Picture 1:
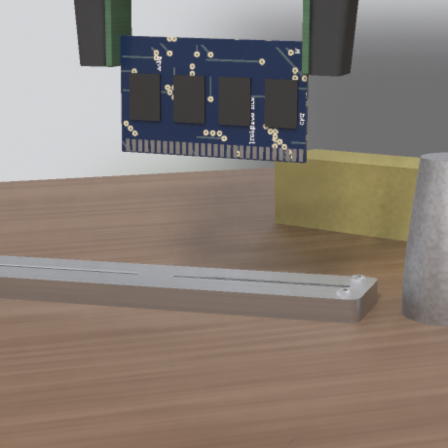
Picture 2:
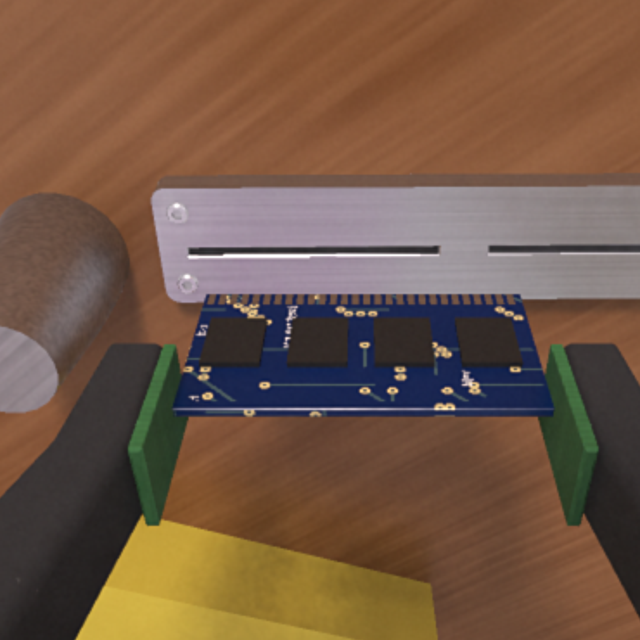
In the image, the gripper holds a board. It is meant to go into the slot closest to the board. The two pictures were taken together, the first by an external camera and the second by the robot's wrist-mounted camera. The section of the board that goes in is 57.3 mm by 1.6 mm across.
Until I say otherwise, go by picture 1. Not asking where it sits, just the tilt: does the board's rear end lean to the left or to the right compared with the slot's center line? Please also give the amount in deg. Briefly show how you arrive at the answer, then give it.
Leading end at (212, 157)
30 mm back along its center line: (212, 53)
If it were straight, that would be at (209, 53)
The difference has a component of 2.8 px to the right
At about 3.47 px/mm, that's 2.8 / 3.47 = 0.8 mm
Its rear end leans asin(0.8 / 30) = 2° that way, so its leading end points to the left
=> Right, 2°

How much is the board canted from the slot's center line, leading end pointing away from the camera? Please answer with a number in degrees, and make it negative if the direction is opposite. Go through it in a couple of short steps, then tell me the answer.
If it were straight, the board would be seen about 83° from end-on
It's seen about 81° from end-on
Its rear end leans 83 - 81 = 2° nearer to the camera, so its leading end points further from the camera
=> 2

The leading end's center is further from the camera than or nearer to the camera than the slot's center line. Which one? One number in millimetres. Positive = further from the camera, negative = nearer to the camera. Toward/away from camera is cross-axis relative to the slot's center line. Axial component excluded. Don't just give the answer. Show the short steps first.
Picture 1: leading end at (212, 157), slot at (258, 280)
Picture 2: leading end at (363, 296), slot at (314, 251)
Let g be the gap along the axis, d the offset away from picture 1's camera, and s the offset to the right in picture 1
s ≈ -13.1 mm
In picture 1 it looks 36.7 mm out along the axis: 0.97 g + 0.23 d = 36.7
In picture 2 it looks 7.8 mm out along the axis: 0.47 g + 0.81 d + 0.34 s = 7.8
Solving: g = 39.7 mm, d = -7.9 mm
=> -7.9

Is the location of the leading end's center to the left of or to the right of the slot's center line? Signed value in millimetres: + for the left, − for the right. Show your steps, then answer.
Leading end at (212, 157), slot at (258, 280)
Gap along the axis ≈ 39.7 mm
Pushed straight in, it lands at (215, 287)
Its miss has a component of 43.0 px to the left
Scale that way ≈ 3.28 px/mm
Offset = 43.0 / 3.28 = 13.1 mm
=> 13.1
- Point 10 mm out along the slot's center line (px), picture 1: (257, 249)
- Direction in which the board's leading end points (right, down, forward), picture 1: [-0.02, 0.97, 0.23]
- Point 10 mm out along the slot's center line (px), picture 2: (314, 273)
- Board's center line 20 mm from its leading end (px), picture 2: (363, 358)
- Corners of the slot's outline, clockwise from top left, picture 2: (189, 248), (437, 246), (437, 254), (191, 256)
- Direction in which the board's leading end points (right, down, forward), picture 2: [0.00, -0.62, 0.78]
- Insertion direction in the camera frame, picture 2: [-0.03, -0.63, 0.77]
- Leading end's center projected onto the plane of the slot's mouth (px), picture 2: (357, 203)

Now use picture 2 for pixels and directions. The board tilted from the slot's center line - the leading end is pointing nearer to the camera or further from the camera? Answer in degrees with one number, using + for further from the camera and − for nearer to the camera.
1
